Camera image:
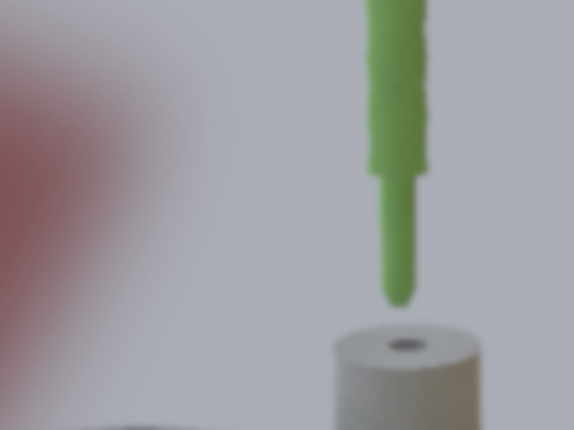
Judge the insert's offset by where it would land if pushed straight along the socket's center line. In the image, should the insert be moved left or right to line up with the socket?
Right

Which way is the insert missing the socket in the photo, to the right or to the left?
It's missing it to the left.

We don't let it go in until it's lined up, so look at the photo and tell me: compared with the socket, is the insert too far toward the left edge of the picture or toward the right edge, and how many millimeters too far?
Toward the left edge, 0.8 mm
